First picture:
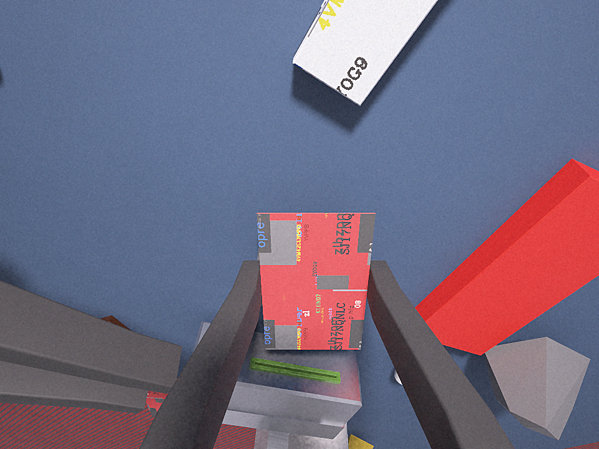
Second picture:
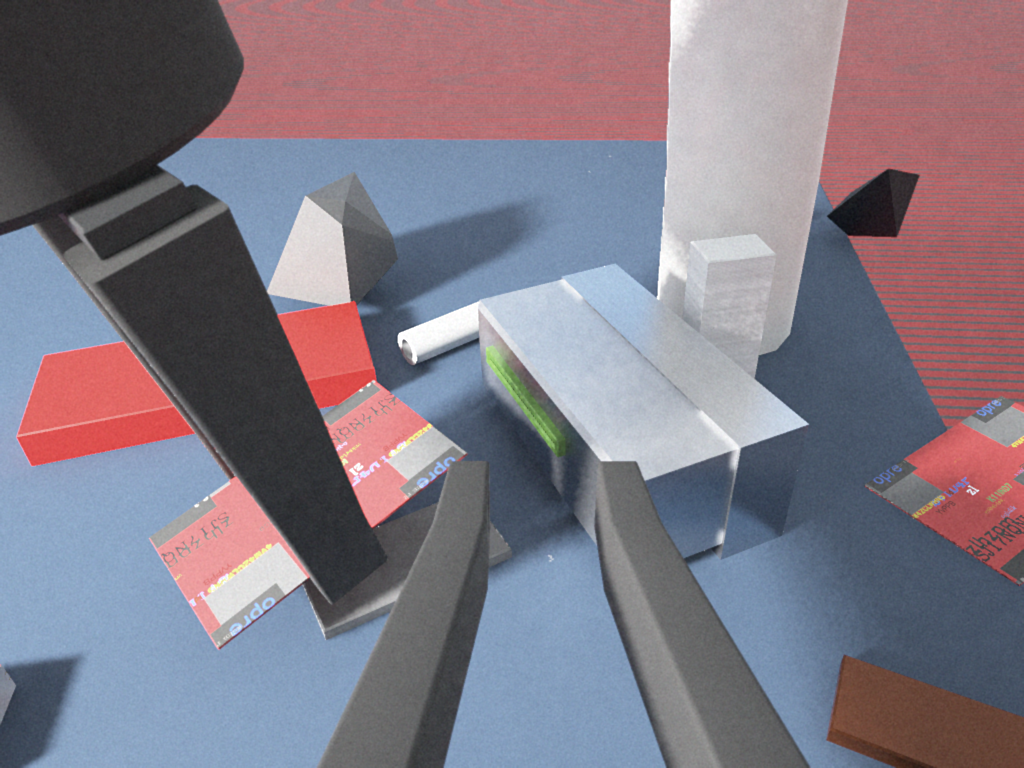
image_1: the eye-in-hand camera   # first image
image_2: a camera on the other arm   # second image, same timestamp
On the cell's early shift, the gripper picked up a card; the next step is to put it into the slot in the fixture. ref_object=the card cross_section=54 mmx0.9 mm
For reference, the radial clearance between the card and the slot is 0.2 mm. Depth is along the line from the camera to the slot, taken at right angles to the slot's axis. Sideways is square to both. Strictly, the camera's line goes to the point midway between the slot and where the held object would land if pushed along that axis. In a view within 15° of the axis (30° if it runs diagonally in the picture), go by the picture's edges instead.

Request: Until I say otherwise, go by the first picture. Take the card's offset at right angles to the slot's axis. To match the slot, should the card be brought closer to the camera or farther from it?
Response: Farther
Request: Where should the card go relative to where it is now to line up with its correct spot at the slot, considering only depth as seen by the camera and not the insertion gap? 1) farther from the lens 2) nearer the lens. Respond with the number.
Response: 1
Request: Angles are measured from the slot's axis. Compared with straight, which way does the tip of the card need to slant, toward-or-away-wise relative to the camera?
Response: Away from the camera
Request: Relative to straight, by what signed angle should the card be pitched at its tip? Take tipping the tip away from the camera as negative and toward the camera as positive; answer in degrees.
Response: -4.5°
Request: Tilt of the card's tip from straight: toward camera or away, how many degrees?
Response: Toward, 4.5°
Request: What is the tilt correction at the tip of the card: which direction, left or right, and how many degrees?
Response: Left, 20.1°
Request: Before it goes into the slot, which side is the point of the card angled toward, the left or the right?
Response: It's angled toward the right.
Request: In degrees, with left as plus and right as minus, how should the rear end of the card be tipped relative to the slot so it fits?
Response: -20.1°
